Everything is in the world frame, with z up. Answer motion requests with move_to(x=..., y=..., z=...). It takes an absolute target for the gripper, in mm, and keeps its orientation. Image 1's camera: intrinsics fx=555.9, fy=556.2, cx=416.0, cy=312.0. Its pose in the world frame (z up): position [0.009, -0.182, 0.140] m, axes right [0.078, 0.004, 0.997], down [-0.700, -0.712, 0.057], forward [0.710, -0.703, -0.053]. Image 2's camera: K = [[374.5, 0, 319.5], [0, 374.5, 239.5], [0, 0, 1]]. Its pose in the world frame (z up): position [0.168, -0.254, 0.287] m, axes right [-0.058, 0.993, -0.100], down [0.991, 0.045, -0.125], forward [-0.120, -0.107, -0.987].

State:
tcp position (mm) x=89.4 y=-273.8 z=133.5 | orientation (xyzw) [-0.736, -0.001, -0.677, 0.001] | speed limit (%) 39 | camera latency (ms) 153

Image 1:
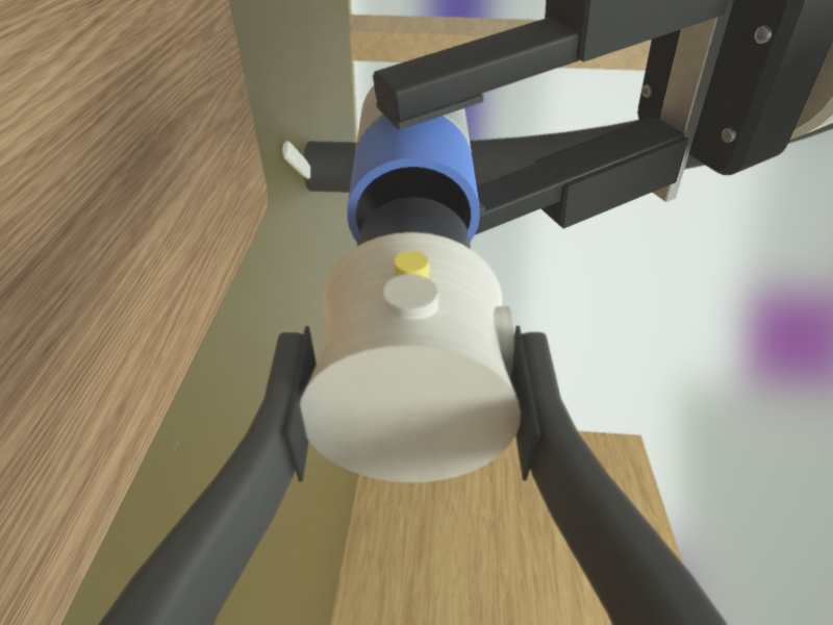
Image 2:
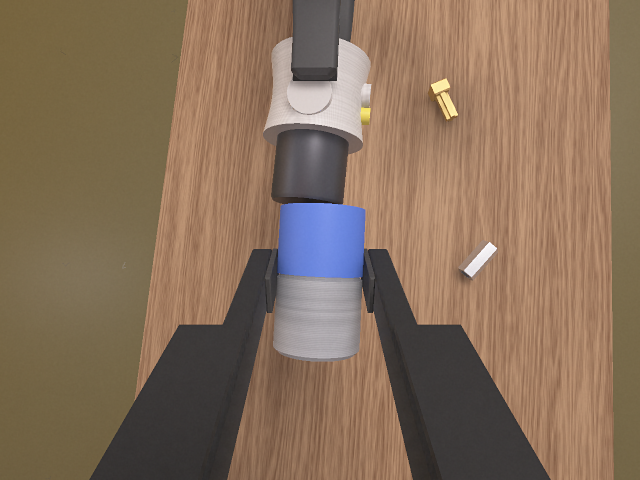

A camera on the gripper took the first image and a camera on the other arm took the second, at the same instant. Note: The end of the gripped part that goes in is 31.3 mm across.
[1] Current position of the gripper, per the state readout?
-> x=89.4 y=-273.8 z=133.5
